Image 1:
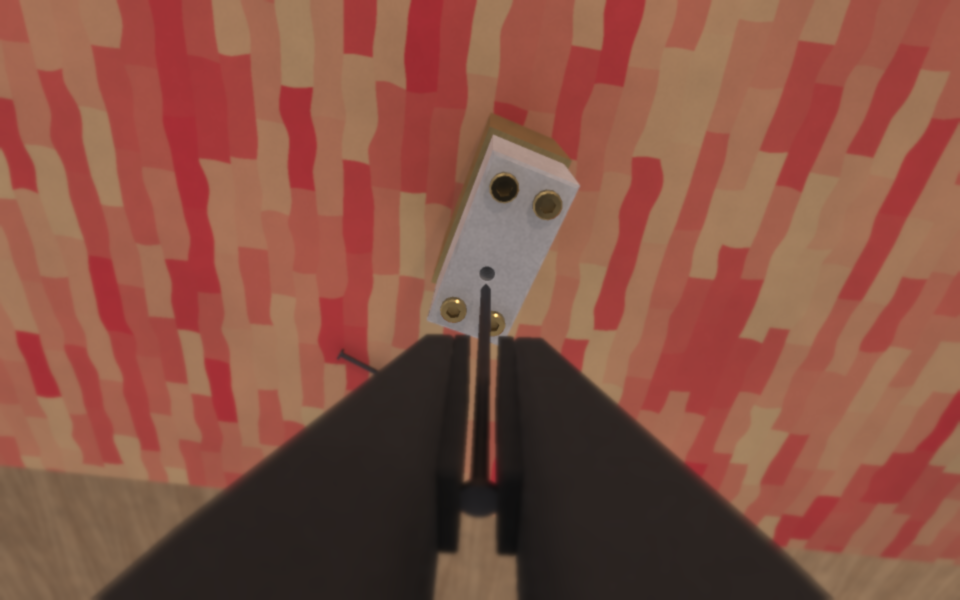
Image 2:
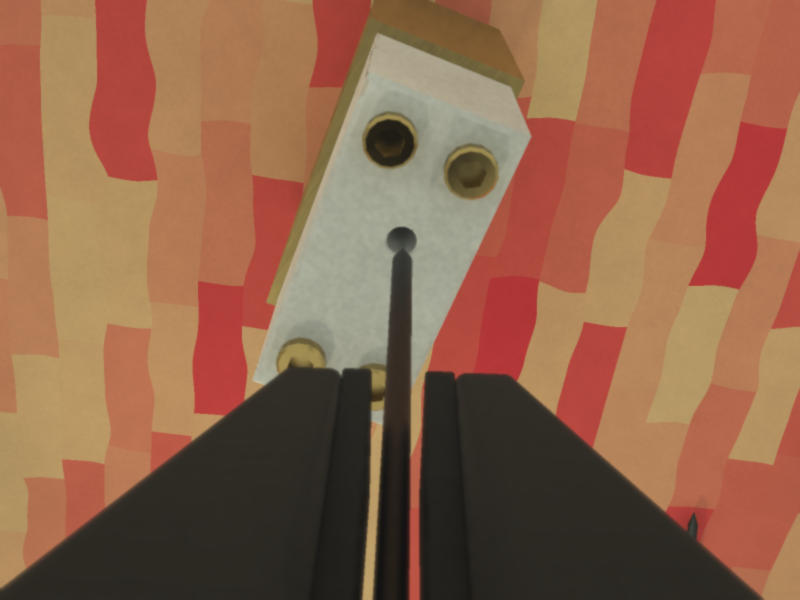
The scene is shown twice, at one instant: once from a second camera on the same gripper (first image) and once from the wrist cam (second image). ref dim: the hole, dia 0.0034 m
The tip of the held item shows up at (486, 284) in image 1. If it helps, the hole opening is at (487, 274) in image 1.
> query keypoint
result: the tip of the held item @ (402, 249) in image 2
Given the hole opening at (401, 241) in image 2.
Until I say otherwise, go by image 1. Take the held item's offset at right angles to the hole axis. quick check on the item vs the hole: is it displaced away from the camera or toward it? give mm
away from the camera, 0.6 mm
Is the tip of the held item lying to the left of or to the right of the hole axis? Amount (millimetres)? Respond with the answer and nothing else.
0.1 mm left
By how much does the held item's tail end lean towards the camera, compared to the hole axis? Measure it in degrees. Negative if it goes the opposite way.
0
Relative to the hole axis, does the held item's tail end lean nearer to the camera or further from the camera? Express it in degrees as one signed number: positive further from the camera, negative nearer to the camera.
0
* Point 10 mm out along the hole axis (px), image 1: (486, 294)
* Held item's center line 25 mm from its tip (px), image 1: (483, 349)
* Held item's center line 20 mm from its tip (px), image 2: (399, 341)
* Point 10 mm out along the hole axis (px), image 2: (400, 279)
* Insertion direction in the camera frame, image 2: [0.03, -0.44, 0.90]
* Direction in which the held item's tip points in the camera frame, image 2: [0.03, -0.45, 0.89]
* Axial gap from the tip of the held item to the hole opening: 3.7 mm
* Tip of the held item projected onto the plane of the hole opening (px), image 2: (403, 236)
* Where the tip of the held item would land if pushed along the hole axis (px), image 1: (486, 276)
